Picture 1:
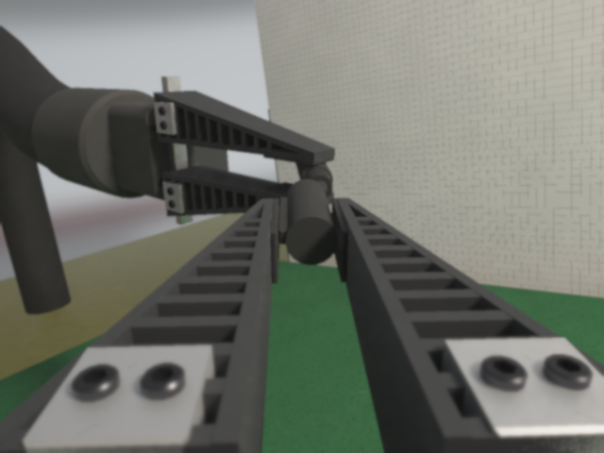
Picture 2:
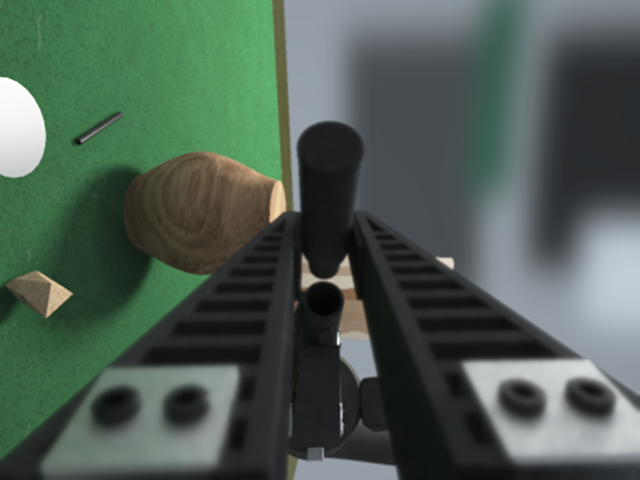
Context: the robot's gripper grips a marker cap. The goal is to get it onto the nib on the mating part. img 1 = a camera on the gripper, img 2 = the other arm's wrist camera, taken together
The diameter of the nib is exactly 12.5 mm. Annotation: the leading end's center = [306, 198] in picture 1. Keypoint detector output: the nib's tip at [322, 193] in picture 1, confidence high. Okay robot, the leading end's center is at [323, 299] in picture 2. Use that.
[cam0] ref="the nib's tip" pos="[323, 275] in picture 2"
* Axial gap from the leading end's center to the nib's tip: 0.72 cm
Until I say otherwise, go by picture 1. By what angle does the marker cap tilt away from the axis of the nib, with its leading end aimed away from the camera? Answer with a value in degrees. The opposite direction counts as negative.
-0.4
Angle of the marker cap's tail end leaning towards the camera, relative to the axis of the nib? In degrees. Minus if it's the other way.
-0.4
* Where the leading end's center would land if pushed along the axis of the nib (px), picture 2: [324, 293]
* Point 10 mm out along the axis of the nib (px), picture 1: [324, 199]
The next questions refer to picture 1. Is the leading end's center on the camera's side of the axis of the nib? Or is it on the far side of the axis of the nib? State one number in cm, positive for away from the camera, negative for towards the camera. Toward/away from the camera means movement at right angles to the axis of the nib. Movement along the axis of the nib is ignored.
-0.23
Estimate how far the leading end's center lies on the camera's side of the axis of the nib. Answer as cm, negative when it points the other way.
0.23
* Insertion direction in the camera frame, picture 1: [-0.06, -0.33, 0.94]
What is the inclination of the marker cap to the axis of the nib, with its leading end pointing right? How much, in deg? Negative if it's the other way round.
2.3
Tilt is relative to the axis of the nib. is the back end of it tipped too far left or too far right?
left
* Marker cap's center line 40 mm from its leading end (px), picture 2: [320, 332]
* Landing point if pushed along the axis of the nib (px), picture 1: [304, 193]
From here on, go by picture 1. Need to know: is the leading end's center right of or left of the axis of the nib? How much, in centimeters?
Left, 0.68 cm
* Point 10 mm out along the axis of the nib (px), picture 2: [323, 284]
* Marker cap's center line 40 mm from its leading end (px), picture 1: [310, 234]
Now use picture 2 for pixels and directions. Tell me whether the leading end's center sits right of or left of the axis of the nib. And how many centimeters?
Right, 0.06 cm
